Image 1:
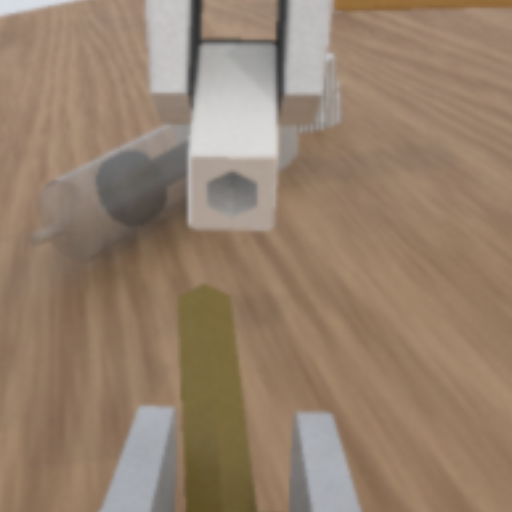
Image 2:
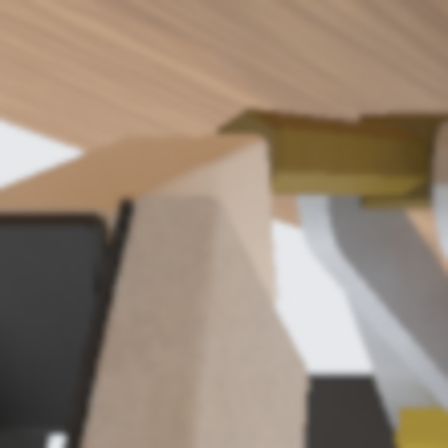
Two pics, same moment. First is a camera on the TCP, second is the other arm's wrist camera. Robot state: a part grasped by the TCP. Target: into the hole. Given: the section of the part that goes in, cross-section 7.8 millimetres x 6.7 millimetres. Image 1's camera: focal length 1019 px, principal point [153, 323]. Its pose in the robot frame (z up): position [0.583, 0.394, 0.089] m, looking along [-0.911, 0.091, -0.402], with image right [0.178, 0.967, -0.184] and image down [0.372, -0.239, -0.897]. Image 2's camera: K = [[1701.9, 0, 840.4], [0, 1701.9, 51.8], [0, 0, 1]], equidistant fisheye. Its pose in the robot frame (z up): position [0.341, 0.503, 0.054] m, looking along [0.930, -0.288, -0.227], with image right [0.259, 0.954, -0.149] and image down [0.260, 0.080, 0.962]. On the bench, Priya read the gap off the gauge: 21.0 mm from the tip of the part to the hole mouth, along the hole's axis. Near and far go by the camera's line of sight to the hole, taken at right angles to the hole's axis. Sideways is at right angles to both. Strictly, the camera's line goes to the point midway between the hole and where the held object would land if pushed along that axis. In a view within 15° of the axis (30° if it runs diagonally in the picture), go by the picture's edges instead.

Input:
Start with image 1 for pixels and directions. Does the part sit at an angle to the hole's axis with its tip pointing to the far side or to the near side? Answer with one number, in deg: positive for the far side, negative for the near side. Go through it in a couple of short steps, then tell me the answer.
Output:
Tip at [203, 307]
30 mm back along its center line: [216, 463]
If it were straight, that would be at [190, 498]
The difference has a component of 32.5 px to the near side
At about 5.8 px/mm, that's 32.5 / 5.8 = 5.6 mm
Its tail end leans asin(5.6 / 30) = 11° that way, so its tip points to the far side
So: 11
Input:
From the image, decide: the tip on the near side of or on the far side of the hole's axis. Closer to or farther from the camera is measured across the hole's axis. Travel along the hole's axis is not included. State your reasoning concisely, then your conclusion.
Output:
Image 1: tip at [203, 307], hole at [232, 194]
Image 2: tip at [247, 150], hole at [199, 221]
Let g be the gap along the axis, d the offset away from image 1's camera, and s the offset to the right in image 1
s ≈ -2.9 mm
In image 1 it looks 14.4 mm out along the axis: 0.6 g + 0.8 d + 0.01 s = 14.4
In image 2 it looks -3.3 mm across the axis (down is positive): -0.91 d + 0.42 s = -3.3
Solving: g = 21.0 mm, d = 2.3 mm
So: Far side
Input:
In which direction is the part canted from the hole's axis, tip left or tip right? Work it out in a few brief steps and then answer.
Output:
Tip at [203, 307]
30 mm back along its center line: [216, 463]
If it were straight, that would be at [190, 498]
The difference has a component of 23.7 px right
At about 9.52 px/mm, that's 23.7 / 9.52 = 2.5 mm
Its tail end leans asin(2.5 / 30) = 5° that way, so its tip points left
So: Left
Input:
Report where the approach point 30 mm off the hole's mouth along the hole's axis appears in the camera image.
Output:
[225, 345]
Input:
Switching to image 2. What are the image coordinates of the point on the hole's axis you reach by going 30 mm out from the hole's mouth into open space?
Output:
[309, 158]
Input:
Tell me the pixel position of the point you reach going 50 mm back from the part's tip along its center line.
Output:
[423, 162]
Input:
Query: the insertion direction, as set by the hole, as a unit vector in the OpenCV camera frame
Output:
[0.02, 0.10, -0.99]
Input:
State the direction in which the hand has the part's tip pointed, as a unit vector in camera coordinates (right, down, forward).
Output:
[-0.08, -0.08, -0.99]
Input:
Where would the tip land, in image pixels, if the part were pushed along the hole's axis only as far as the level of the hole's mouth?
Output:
[161, 193]
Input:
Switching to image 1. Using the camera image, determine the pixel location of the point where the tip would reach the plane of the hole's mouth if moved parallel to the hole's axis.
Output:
[210, 206]
